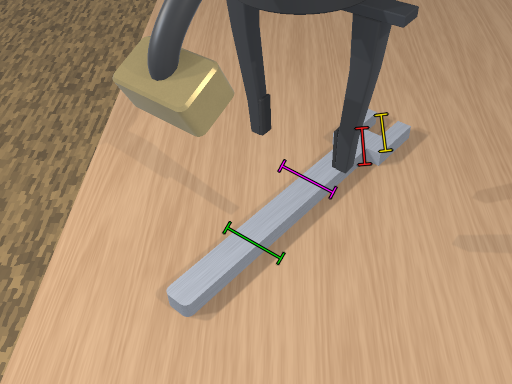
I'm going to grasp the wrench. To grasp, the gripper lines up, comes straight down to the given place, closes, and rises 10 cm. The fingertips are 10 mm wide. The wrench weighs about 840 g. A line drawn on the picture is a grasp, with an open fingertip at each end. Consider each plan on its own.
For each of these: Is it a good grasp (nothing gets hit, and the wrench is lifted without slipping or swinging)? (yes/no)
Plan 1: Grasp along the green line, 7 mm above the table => no
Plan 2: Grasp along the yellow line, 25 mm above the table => no
